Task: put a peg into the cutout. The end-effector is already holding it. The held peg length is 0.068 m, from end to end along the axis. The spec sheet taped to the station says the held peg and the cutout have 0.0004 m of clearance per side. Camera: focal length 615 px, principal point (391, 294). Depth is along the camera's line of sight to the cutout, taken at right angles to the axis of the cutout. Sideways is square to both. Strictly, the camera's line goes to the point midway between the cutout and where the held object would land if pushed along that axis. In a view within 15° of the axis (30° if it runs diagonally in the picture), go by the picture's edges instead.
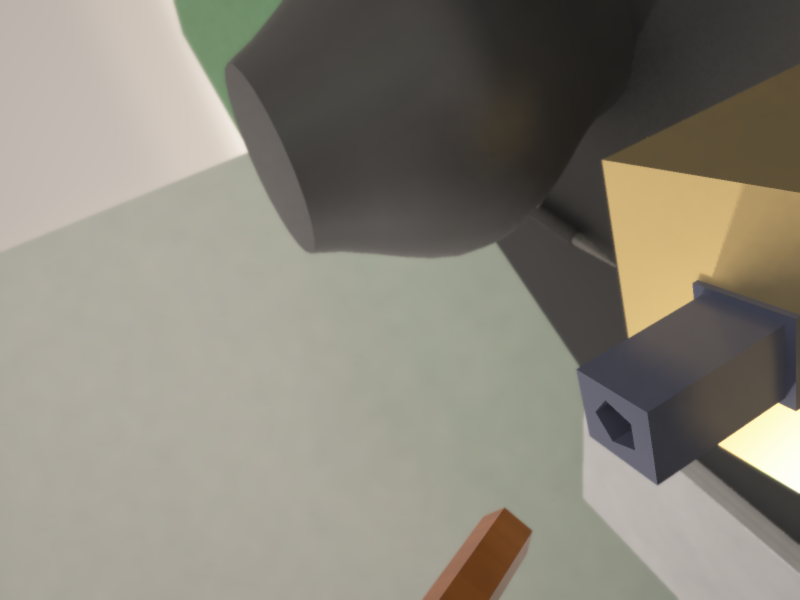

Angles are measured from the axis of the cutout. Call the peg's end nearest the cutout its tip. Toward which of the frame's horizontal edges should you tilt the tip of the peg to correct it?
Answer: Toward the bottom edge
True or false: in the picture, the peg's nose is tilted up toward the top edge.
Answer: True
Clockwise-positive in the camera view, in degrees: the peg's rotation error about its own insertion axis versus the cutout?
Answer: 15°
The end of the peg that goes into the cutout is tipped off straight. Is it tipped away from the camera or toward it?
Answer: away
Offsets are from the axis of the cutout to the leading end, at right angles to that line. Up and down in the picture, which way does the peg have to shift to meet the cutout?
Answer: Up
